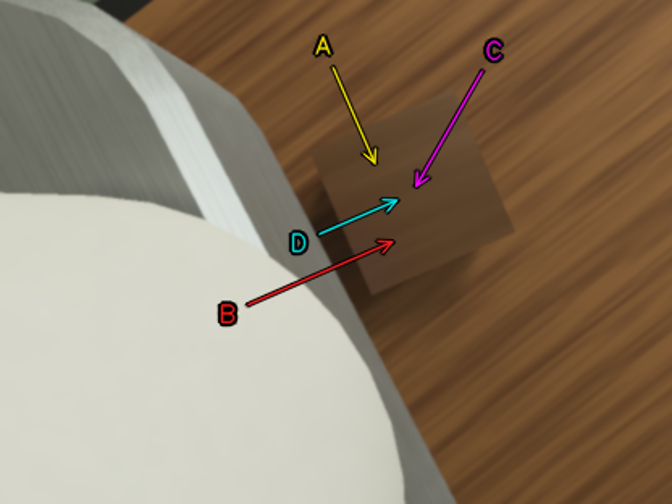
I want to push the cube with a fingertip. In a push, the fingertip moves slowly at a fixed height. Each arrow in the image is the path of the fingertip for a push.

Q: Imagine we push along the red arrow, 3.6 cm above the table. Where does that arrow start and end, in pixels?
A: From (247, 304) to (391, 241)

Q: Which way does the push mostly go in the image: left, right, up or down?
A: right

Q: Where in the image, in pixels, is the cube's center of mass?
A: (412, 193)

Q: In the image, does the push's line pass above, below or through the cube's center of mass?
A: Below it

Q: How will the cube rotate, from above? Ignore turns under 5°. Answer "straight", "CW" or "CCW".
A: CCW
